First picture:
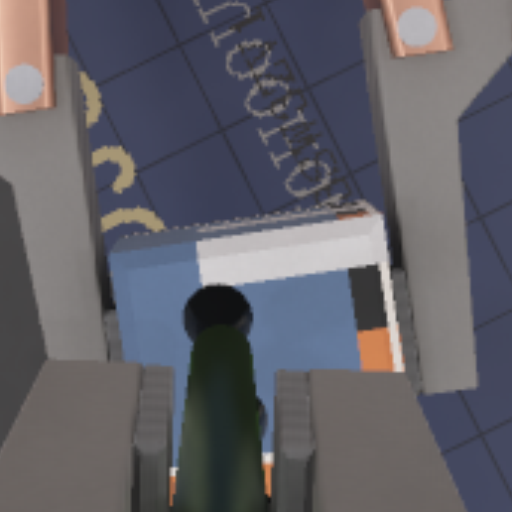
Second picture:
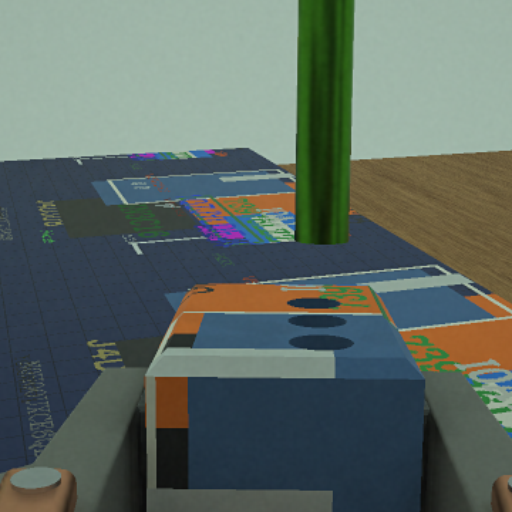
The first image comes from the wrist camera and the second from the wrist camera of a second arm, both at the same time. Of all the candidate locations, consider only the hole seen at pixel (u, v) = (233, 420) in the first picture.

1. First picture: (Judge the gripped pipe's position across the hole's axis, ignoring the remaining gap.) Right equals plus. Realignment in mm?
1.3 mm

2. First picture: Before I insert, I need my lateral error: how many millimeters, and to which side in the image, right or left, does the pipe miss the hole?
1.3 mm, left

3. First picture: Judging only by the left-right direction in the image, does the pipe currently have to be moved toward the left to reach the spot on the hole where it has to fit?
No

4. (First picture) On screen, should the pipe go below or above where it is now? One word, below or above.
below

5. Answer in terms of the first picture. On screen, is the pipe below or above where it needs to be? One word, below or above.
above
